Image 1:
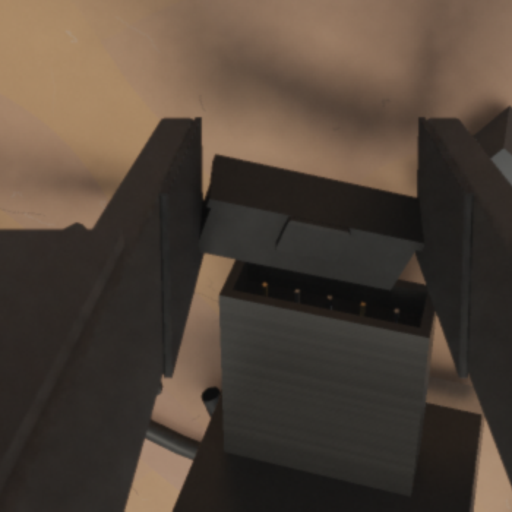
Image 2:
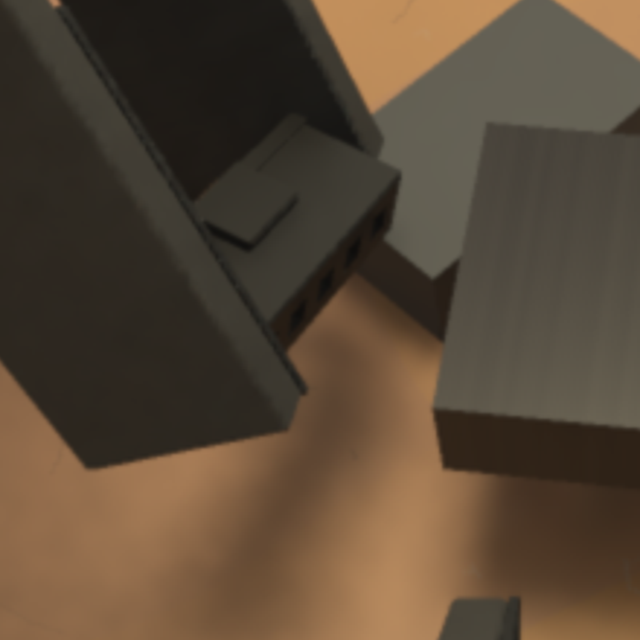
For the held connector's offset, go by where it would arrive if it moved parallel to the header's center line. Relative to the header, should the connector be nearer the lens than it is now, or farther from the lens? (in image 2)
Farther

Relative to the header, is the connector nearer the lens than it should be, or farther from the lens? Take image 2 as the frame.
Nearer

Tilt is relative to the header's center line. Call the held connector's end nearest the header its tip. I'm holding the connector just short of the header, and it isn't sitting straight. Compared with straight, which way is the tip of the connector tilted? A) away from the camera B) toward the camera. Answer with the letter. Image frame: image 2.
B

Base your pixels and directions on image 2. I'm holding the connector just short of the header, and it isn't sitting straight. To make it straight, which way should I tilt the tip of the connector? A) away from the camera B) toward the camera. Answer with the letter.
A

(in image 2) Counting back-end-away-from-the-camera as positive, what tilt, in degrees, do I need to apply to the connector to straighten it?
-3.7 degrees

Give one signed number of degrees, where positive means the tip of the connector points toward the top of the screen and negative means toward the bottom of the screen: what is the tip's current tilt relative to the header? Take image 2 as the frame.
-20.0
